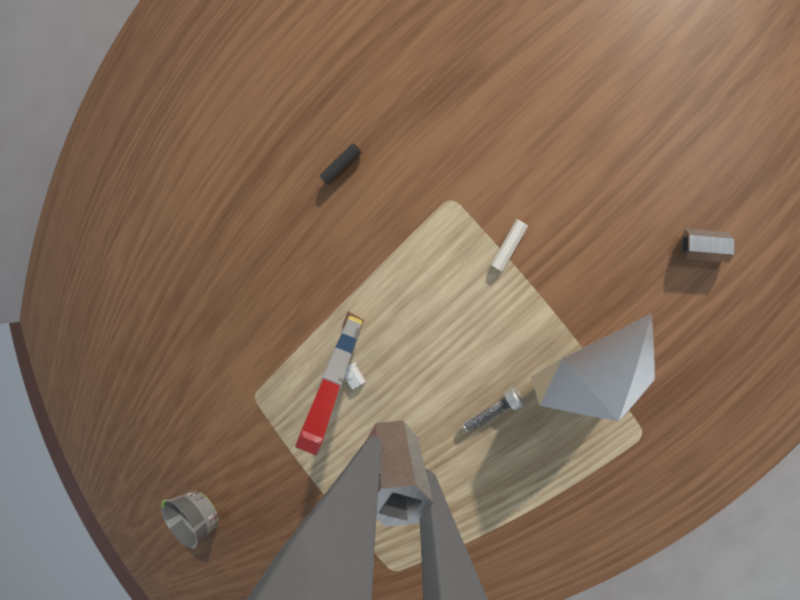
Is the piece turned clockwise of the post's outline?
Yes.
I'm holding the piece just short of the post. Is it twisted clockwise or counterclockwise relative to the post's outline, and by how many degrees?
Clockwise, 3 degrees.
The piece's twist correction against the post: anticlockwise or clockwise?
The twist correction is anticlockwise.
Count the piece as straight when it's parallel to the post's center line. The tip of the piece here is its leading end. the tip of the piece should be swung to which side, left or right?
right
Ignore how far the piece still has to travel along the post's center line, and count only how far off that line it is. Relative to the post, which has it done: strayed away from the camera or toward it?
toward
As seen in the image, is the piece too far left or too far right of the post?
Too far right
